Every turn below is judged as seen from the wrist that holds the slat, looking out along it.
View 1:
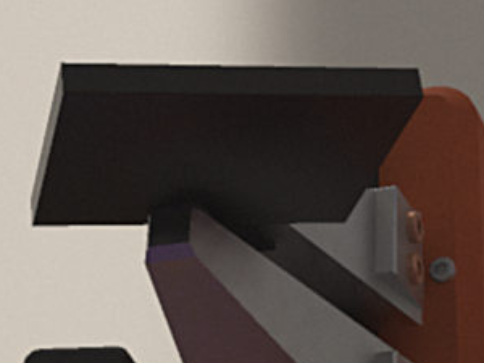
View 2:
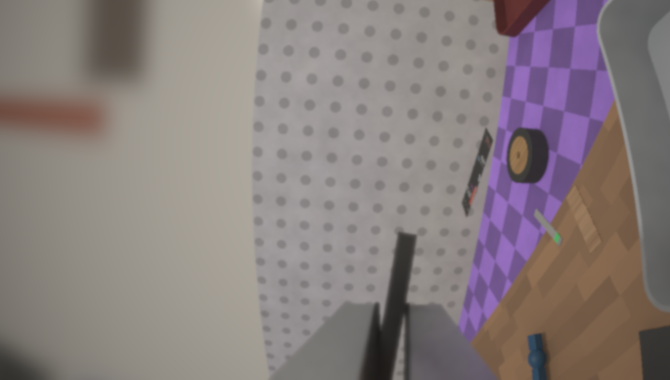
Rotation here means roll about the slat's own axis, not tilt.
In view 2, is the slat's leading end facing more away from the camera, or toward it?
Away
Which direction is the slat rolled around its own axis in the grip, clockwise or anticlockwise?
Clockwise
